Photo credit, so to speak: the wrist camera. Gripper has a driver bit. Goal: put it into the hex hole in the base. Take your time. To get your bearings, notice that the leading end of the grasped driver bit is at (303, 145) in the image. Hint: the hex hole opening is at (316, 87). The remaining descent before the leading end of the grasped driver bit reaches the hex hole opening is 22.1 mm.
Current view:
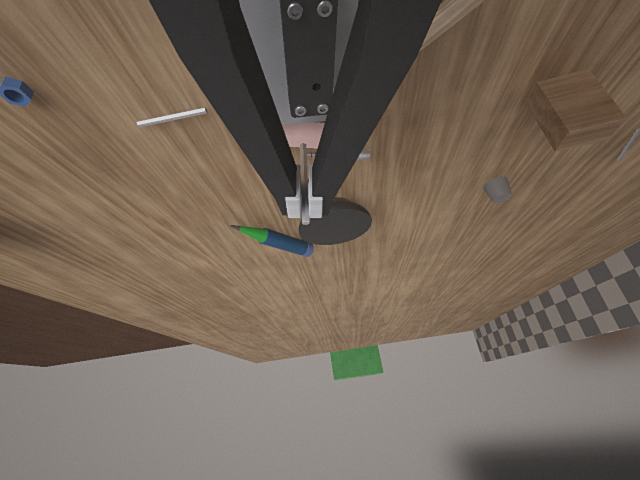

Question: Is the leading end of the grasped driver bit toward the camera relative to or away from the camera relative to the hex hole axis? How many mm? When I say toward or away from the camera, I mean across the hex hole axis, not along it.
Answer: away, 15.7 mm
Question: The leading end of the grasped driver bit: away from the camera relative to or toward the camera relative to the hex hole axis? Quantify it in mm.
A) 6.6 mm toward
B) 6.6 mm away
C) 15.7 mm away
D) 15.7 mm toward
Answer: C
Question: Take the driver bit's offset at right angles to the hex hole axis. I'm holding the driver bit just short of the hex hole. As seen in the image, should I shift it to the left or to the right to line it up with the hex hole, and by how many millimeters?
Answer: To the right, 12.0 mm
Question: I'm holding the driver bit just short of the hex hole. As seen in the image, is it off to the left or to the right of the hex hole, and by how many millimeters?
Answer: To the left, 12.0 mm
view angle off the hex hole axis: 38.8°
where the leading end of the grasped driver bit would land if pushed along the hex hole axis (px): (298, 115)
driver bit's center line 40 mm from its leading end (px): (305, 211)
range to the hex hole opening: 18.3 cm
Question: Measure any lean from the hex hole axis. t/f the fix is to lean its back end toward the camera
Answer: true
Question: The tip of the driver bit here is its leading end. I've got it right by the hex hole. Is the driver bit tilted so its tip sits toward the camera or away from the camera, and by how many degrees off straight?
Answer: Tip toward the camera, 1.6°
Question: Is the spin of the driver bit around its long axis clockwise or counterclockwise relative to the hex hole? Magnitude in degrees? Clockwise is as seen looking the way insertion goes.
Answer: Unclear from this view: probably between 16.0° clockwise and 19.0° counterclockwise. I'd look again from closer, or from another side.
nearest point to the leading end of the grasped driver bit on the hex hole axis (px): (322, 118)
